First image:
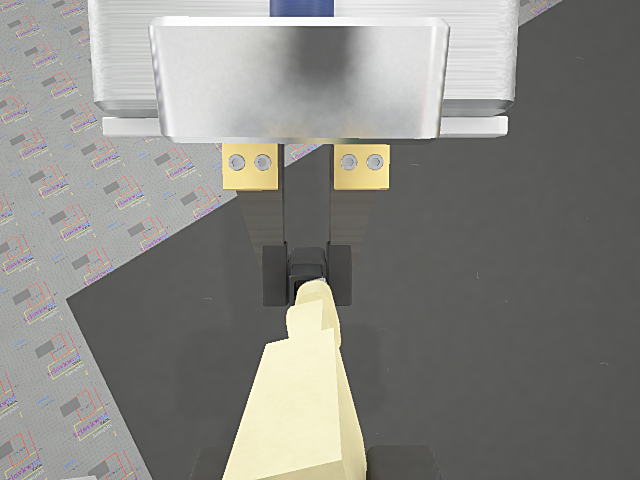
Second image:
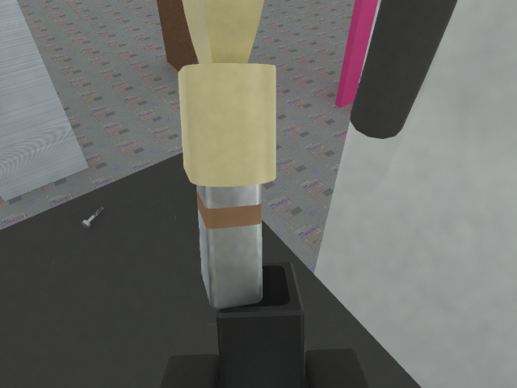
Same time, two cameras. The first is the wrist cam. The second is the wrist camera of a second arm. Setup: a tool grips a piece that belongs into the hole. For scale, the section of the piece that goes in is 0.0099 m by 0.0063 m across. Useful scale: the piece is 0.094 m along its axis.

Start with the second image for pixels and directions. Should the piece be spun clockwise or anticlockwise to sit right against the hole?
clockwise
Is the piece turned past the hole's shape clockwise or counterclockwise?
counterclockwise
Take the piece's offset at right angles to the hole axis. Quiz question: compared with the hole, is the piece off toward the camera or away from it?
Toward it
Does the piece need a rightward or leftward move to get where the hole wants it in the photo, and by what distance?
Rightward, 4 mm
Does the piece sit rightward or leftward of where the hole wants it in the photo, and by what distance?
Leftward, 4 mm
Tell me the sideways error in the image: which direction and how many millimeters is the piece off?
Left, 4 mm
